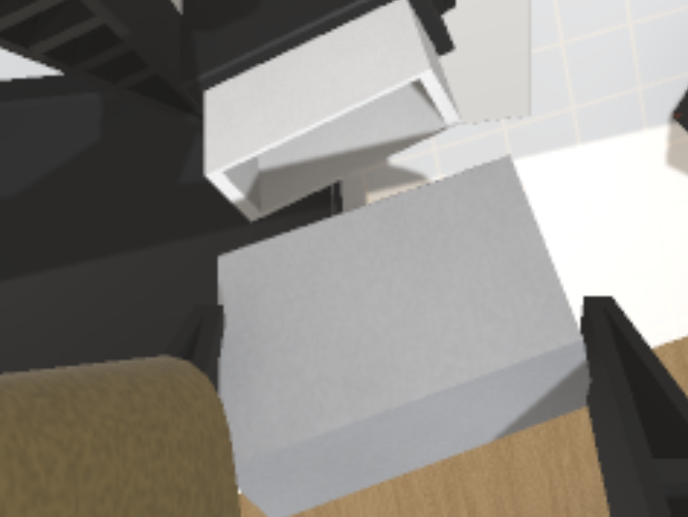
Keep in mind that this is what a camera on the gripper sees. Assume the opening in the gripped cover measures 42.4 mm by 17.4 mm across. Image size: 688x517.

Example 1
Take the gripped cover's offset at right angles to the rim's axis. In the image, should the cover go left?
Yes
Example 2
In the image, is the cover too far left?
No
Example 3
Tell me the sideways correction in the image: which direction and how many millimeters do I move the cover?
Left, 4 mm
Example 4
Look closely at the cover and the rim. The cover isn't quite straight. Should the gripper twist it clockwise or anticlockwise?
anticlockwise
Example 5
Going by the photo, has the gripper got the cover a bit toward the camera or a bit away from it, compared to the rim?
A bit away from the camera, 3 mm.
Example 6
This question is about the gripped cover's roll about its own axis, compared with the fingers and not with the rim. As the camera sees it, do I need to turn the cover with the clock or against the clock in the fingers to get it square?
with
